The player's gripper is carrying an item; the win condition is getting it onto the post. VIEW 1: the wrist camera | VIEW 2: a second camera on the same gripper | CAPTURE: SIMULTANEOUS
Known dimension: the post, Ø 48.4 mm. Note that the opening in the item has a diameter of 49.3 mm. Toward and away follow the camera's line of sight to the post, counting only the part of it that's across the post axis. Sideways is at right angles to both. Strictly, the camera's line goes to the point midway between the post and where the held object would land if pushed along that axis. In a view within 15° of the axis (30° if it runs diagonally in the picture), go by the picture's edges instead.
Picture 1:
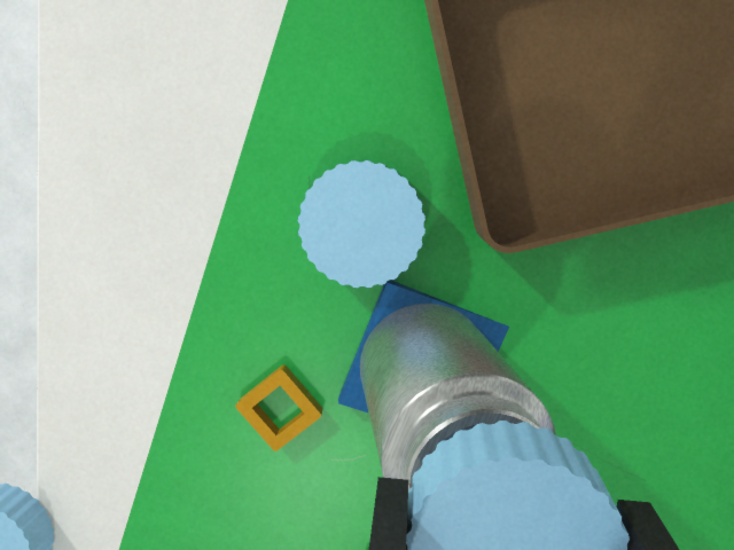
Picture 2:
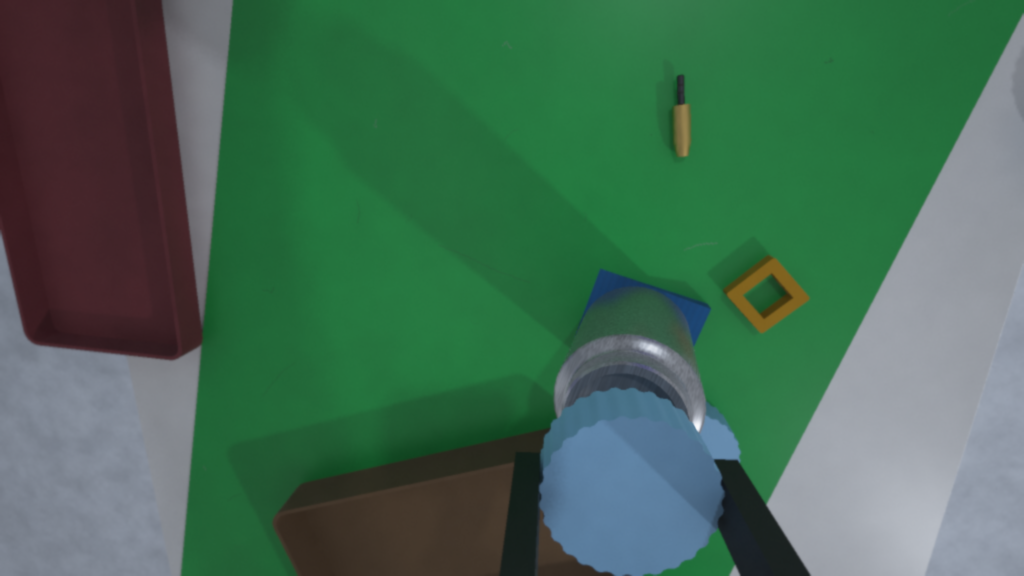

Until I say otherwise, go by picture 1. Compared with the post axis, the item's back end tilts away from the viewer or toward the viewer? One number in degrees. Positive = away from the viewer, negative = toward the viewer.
-5

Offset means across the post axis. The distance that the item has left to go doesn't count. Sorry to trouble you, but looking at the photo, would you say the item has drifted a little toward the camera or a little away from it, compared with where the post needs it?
toward

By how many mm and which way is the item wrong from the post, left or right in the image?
1.7 mm right

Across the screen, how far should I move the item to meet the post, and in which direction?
1.7 mm to the left

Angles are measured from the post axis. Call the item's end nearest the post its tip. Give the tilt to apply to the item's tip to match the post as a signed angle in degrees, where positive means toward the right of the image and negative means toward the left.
-9°

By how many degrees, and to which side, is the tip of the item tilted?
9° to the right

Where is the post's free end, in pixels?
[483, 481]

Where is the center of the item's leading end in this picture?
[505, 511]

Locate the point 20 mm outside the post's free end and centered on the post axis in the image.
[503, 521]

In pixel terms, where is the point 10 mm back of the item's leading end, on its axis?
[510, 534]

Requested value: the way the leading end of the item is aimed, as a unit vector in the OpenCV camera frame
[0.09, -0.22, 0.97]

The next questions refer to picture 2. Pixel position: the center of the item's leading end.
[621, 462]

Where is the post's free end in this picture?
[624, 422]

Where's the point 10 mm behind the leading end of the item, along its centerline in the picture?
[625, 480]

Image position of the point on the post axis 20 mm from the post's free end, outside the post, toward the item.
[621, 451]

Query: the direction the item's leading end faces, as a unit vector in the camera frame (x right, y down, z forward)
[0.09, -0.22, 0.97]

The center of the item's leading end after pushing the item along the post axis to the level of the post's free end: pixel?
[624, 431]

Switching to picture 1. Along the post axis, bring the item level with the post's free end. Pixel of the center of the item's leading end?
[483, 471]
